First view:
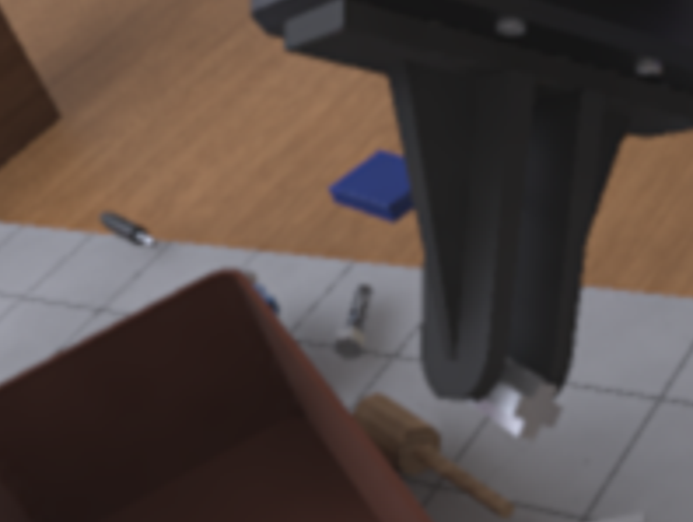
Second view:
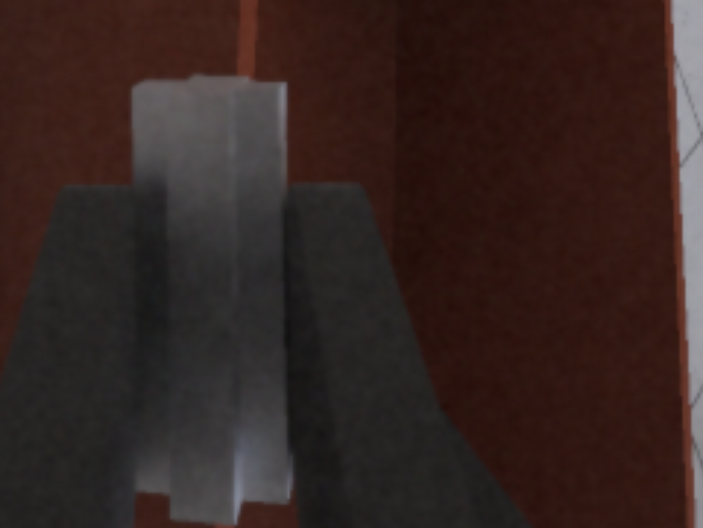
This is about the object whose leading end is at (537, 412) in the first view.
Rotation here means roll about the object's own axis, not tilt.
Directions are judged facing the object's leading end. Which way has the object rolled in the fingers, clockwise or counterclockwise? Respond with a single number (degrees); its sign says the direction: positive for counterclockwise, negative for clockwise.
-9.6
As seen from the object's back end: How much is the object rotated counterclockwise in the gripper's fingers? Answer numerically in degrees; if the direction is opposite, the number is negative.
9.6
